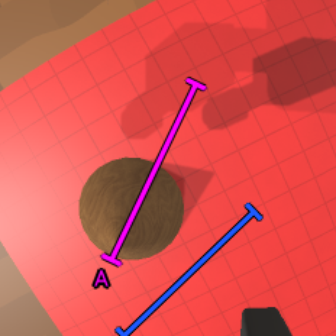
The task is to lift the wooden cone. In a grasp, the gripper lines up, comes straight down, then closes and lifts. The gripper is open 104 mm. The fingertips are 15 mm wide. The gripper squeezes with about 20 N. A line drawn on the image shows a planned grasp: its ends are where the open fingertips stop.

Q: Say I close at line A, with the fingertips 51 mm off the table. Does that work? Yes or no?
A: Yes
